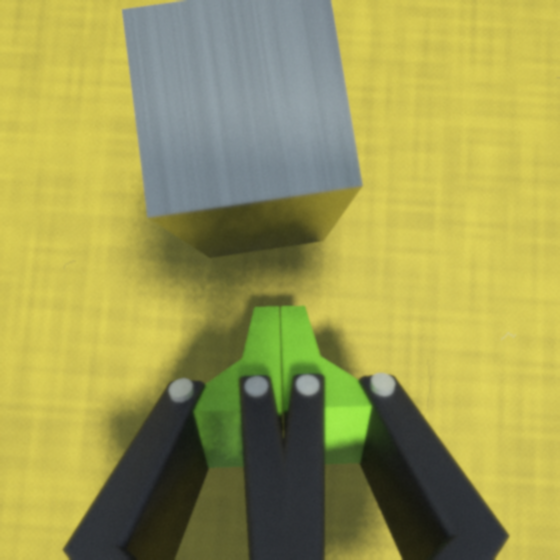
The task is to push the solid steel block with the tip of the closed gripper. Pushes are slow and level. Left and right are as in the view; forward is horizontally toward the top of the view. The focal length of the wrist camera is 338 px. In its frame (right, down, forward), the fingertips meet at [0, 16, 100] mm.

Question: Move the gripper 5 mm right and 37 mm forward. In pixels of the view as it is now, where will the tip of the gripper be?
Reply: [297, 211]

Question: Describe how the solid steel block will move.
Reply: It slides, and turns counterclockwise by about 15° (seen from above).

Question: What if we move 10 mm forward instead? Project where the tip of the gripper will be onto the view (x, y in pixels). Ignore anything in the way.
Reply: [279, 300]
